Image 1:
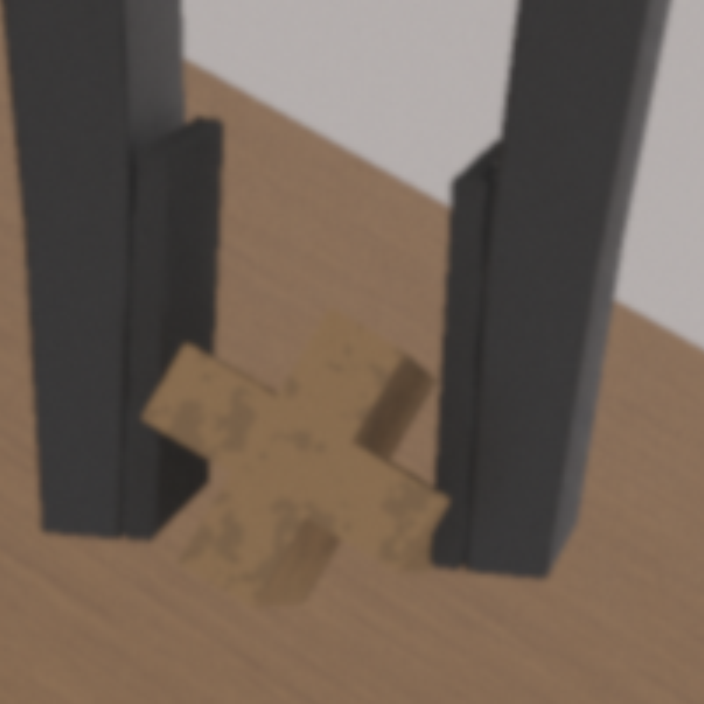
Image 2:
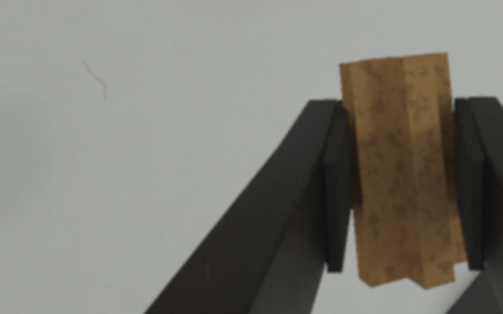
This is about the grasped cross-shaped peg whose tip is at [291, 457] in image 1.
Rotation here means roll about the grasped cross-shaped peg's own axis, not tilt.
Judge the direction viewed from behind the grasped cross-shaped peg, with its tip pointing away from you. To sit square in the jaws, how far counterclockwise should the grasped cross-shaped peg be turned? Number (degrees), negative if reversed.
-26
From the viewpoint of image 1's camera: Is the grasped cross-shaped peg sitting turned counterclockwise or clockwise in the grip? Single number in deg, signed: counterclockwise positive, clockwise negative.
-26
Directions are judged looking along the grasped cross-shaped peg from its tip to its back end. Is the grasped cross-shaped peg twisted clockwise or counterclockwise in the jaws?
Clockwise
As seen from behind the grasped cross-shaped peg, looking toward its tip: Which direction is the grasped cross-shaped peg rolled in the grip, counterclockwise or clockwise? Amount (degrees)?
Counterclockwise, 26°
